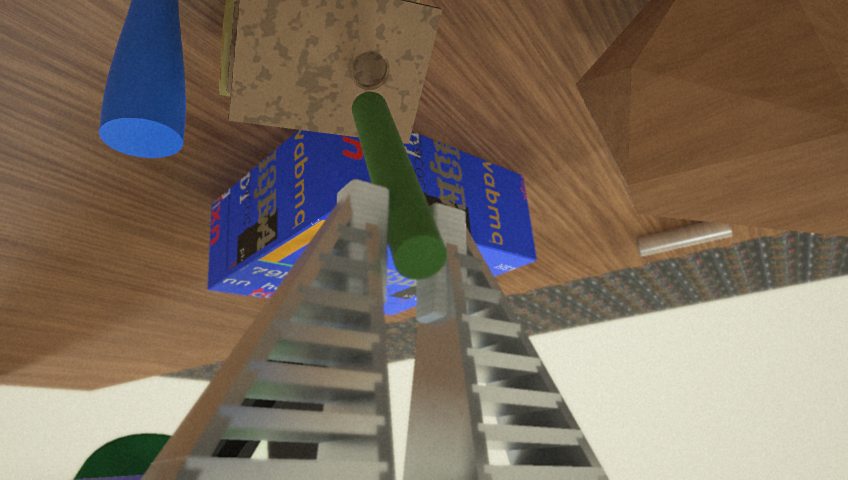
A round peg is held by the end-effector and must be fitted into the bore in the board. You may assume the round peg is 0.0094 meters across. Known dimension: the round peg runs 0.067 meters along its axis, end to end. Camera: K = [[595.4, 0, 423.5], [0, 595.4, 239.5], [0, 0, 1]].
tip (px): [369, 108]
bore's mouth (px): [370, 70]
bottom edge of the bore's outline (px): [371, 87]
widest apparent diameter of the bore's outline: 36 px
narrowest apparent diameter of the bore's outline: 34 px
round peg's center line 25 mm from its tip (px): [384, 151]
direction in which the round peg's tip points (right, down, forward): [-0.20, -0.56, 0.80]
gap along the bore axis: 12.2 mm
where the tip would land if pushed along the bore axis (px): [360, 93]

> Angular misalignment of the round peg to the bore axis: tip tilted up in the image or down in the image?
up

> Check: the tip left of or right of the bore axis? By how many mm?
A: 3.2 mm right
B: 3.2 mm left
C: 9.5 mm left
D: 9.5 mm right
B

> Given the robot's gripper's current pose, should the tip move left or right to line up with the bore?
right

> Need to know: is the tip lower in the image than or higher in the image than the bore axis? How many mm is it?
6.2 mm lower

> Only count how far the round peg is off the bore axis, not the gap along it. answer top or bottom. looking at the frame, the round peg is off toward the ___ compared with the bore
bottom
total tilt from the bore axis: 5 degrees
